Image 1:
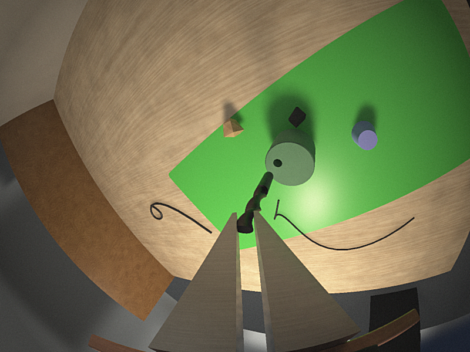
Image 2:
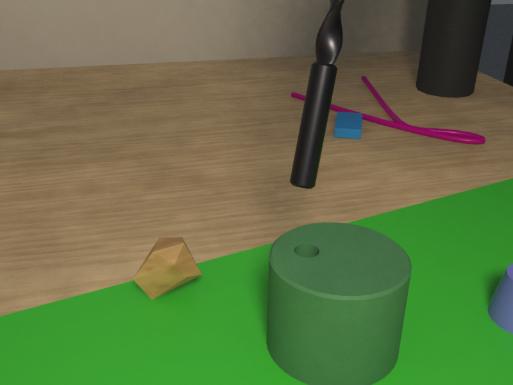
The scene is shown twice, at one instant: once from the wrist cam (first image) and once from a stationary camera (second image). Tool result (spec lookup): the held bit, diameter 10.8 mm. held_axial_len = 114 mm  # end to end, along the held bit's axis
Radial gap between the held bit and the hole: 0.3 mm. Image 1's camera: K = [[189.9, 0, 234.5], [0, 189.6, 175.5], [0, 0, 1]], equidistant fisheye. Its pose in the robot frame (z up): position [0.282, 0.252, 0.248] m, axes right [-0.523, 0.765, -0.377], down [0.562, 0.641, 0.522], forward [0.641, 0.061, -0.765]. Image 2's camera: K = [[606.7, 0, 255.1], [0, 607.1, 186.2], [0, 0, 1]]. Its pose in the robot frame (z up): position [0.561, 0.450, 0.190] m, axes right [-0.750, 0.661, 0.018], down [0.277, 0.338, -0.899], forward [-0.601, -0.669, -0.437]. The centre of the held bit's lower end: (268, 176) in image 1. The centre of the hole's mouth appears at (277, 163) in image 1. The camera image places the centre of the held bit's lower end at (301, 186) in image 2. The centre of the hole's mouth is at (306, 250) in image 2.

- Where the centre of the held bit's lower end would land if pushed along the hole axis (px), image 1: (274, 162)
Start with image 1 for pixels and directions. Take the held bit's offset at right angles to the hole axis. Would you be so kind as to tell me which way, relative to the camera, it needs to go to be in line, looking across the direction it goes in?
Toward the camera
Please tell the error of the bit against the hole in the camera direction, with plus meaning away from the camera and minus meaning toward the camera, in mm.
+1 mm
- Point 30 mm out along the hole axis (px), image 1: (272, 176)
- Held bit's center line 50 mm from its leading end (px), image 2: (324, 66)
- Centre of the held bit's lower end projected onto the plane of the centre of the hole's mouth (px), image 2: (298, 249)
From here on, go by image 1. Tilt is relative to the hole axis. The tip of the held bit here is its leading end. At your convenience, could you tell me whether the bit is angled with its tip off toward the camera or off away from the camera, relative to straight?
Away
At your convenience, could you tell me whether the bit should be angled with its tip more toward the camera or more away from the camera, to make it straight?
Toward
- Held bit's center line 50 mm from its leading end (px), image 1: (261, 191)
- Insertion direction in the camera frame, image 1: [0.38, -0.52, 0.77]
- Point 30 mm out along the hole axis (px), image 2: (310, 189)
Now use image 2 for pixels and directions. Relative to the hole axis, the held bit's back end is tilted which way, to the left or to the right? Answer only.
Right
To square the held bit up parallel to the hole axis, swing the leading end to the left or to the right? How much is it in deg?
Right, 7 degrees
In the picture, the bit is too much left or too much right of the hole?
Too much left
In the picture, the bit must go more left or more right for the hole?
More right
